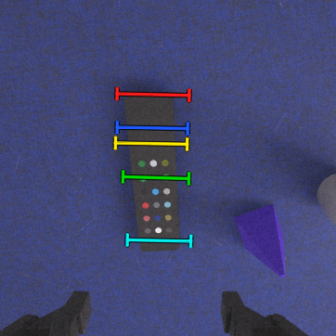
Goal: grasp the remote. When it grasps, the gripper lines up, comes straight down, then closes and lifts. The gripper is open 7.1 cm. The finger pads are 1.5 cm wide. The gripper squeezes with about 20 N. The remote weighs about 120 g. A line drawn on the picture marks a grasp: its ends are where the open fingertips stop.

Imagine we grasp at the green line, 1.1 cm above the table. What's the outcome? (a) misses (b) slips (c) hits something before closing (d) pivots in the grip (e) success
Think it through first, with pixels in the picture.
Open fingertips: (122, 176) and (188, 178)
Way in: clear.
The fingers overlap it by 0.8 cm from their tips.
Width at the pads: 4.7 cm
Once gripped, the pads press on it head-on.
Weight: about 120 g
Center of mass: (155, 178), 0.2 cm horizontally from the middle of where it's gripped
The pads can hold that.
Answer: e
